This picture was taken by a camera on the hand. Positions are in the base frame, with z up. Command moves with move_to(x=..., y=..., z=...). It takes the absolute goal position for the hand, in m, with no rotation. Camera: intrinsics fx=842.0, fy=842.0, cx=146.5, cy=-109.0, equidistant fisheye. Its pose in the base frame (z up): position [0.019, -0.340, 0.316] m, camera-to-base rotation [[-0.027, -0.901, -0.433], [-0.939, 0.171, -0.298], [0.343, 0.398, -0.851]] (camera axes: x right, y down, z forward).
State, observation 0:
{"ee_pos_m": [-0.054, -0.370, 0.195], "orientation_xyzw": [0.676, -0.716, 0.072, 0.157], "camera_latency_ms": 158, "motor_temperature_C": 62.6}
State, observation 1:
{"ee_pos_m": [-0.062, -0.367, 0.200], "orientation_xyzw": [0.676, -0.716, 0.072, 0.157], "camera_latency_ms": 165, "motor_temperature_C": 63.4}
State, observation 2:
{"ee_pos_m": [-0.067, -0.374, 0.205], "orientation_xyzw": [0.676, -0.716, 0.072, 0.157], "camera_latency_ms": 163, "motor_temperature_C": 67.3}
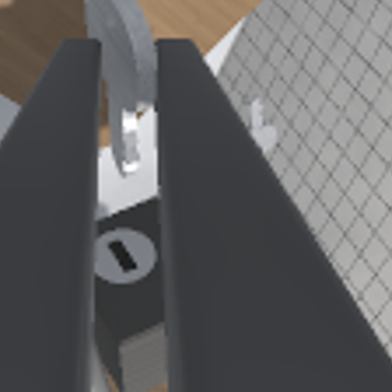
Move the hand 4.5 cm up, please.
move_to(x=-0.067, y=-0.374, z=0.250)
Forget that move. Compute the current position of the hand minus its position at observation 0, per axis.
[-0.013, -0.004, 0.010]
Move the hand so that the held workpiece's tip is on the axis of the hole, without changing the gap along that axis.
move_to(x=-0.067, y=-0.372, z=0.205)
